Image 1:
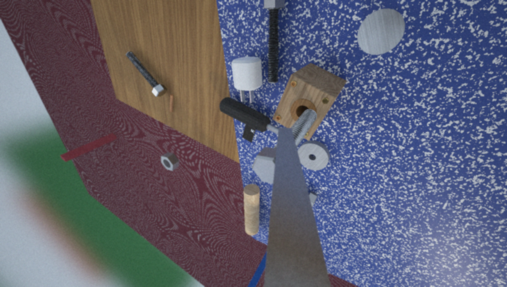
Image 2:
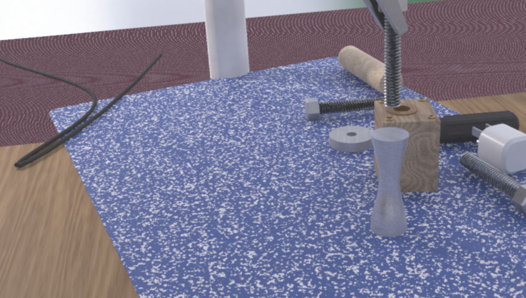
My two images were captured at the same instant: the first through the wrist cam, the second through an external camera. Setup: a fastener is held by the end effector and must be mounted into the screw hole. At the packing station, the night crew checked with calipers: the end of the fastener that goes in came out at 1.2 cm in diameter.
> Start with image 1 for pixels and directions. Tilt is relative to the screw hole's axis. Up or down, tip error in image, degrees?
Up 2°

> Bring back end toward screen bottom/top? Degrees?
Toward screen top, 2°

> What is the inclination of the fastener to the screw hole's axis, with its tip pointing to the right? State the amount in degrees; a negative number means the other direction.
0

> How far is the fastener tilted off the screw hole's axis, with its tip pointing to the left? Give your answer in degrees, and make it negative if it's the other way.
0

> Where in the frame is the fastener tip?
[310, 115]

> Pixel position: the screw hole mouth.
[302, 112]

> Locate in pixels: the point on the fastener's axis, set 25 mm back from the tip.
[300, 128]

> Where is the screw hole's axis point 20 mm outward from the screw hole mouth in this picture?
[294, 121]

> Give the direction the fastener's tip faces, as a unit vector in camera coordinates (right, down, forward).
[0.49, -0.49, 0.72]

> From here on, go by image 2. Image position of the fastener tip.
[392, 105]

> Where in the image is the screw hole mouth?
[401, 108]

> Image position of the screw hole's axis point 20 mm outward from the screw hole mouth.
[402, 82]

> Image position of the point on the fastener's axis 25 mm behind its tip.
[392, 71]

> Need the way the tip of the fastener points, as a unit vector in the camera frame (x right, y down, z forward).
[0.07, 0.93, 0.37]

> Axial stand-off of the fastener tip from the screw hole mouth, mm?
3.7 mm

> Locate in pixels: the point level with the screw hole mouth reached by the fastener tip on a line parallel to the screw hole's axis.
[392, 110]

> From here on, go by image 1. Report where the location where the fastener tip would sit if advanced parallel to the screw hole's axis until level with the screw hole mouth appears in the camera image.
[311, 113]

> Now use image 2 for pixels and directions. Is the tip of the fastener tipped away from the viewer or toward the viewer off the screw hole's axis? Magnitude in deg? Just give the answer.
2 degrees toward

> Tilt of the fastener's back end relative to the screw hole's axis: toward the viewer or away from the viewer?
away
